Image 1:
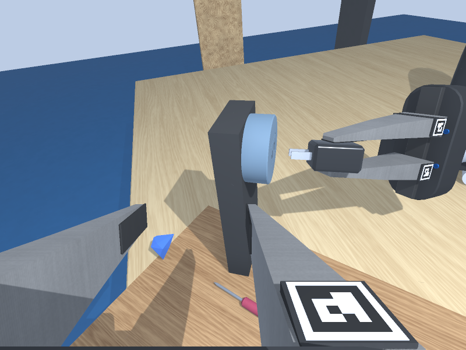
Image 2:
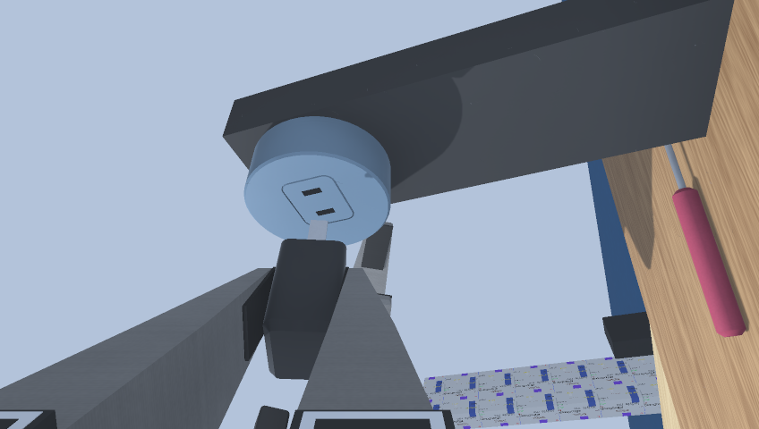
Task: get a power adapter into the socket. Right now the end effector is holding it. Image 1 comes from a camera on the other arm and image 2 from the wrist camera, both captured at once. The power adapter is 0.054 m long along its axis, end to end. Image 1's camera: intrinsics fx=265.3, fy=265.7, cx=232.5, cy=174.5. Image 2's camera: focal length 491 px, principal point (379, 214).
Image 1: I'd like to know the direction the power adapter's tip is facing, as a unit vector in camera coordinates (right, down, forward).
[-1.00, -0.06, 0.06]
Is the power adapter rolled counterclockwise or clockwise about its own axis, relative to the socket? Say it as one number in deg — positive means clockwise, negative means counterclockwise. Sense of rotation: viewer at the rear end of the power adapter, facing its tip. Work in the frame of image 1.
23
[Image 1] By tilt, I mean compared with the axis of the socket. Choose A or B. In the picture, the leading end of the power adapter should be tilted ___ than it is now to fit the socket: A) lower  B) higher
B
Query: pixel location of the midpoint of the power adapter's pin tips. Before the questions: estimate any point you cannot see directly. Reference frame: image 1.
(289, 153)
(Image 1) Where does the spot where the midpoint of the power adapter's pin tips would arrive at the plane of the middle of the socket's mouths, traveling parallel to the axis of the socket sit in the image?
(272, 152)
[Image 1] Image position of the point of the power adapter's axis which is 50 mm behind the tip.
(351, 156)
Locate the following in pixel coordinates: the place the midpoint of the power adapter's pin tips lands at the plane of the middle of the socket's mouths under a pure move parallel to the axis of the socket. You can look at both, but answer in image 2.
(323, 205)
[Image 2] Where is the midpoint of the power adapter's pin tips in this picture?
(319, 233)
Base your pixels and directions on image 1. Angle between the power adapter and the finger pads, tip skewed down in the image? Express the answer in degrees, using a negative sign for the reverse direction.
0
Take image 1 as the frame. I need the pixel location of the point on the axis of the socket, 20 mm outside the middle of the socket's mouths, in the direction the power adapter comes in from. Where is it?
(297, 151)
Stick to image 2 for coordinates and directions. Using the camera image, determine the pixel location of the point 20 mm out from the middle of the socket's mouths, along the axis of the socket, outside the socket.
(313, 243)
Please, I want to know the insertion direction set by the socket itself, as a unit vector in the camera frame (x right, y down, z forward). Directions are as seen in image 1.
[-0.96, -0.10, 0.25]
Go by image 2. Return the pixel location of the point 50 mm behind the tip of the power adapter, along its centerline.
(303, 344)
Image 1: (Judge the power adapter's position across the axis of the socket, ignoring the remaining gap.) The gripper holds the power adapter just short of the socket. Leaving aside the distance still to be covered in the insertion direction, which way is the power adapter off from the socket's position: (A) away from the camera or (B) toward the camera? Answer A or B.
B
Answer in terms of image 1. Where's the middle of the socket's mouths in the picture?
(273, 150)
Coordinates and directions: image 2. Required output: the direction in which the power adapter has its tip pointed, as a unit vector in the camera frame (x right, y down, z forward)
[0.00, -0.64, 0.77]
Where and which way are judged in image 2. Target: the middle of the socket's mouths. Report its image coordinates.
(318, 202)
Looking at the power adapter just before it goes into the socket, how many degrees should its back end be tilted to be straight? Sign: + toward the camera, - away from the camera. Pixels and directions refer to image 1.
+11°
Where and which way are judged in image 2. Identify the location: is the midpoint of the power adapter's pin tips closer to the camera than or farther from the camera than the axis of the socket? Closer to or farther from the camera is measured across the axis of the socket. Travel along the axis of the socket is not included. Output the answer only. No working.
farther
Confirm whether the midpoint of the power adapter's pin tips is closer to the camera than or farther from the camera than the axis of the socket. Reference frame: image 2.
farther
